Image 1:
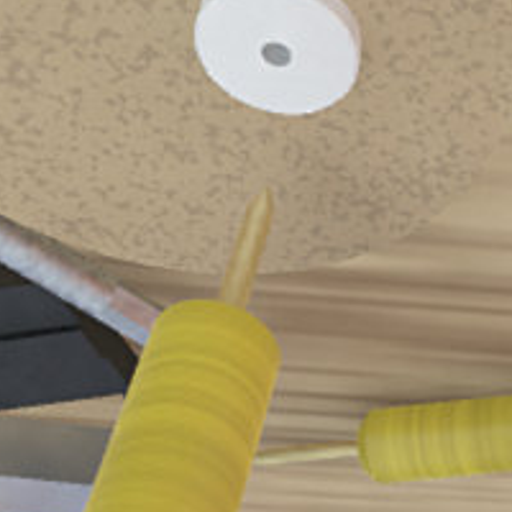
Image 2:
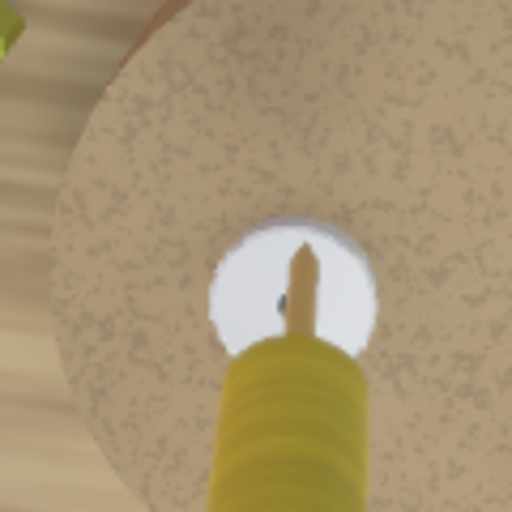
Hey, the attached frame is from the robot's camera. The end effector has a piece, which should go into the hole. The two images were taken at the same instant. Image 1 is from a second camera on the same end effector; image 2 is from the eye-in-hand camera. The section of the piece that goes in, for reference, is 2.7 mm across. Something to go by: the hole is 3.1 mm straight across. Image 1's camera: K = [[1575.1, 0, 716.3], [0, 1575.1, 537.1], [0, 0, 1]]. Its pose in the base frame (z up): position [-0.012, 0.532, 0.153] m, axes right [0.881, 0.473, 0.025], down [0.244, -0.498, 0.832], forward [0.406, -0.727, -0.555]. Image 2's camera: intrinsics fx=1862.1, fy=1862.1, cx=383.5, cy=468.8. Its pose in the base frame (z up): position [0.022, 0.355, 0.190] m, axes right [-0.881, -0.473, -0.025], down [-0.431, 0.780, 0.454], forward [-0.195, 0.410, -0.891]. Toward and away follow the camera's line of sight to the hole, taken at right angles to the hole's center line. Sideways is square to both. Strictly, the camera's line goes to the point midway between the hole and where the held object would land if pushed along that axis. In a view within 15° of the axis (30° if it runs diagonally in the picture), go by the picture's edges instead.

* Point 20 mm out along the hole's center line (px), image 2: (277, 393)
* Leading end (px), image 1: (268, 187)
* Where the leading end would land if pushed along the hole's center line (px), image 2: (311, 210)

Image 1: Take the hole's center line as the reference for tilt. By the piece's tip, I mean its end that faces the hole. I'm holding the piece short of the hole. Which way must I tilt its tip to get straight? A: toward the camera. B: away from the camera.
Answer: A

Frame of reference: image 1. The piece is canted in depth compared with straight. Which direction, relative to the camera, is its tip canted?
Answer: Away from the camera
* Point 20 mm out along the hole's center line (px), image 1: (248, 196)

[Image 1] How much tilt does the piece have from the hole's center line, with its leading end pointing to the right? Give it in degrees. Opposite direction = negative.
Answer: 4

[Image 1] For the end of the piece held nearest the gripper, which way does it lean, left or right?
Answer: left
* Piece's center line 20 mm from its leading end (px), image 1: (227, 313)
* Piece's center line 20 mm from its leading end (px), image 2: (297, 362)
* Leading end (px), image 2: (305, 242)

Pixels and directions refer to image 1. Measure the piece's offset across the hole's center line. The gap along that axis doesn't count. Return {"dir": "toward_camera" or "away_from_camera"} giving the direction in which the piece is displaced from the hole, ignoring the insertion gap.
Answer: {"dir": "away_from_camera"}

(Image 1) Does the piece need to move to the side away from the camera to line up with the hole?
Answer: No

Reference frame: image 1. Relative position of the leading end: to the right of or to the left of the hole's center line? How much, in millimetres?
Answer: Right, 1.6 mm
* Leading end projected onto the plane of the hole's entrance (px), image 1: (279, 129)
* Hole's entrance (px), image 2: (293, 306)
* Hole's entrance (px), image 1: (276, 54)
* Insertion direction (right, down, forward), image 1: [-0.02, -0.83, 0.55]
